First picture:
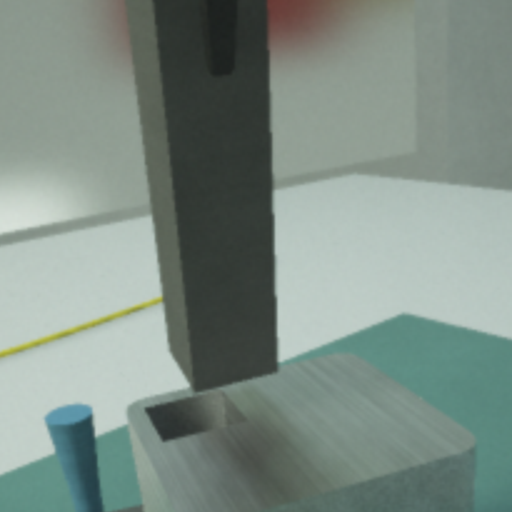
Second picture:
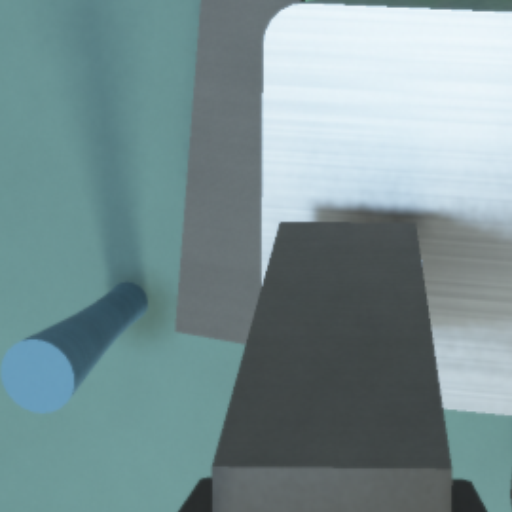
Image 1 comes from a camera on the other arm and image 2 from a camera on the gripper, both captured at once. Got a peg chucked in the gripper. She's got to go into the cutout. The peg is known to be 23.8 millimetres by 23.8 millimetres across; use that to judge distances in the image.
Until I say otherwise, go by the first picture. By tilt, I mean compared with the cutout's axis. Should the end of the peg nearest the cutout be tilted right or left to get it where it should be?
right
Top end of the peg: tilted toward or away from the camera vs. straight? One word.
toward
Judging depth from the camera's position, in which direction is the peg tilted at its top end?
Toward the camera's position
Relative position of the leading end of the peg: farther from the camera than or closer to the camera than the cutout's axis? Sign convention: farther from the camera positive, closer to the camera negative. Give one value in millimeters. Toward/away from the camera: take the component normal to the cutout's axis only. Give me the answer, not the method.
+1.9
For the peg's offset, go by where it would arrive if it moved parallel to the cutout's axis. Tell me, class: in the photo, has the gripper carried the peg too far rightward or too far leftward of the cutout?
It has carried it too far rightward.
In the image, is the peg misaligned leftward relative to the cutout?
No
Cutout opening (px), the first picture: x=194, y=414
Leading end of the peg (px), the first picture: x=222, y=361
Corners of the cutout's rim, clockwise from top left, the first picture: x=143, y=407, x=221, y=389, x=248, y=420, x=162, y=442
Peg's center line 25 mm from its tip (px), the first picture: x=215, y=278
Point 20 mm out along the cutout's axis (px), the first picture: x=184, y=347
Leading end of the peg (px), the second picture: x=347, y=287
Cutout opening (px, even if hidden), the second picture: x=357, y=315
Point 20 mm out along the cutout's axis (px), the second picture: x=336, y=351
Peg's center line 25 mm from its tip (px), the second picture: x=344, y=336
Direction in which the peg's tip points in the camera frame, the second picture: [0.00, -0.25, 0.97]
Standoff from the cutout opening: 13.9 mm
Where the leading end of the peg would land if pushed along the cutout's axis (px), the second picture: x=361, y=265
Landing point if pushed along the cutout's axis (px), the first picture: x=228, y=406
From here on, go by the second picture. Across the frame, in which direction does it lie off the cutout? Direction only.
right
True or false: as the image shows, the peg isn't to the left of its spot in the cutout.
True
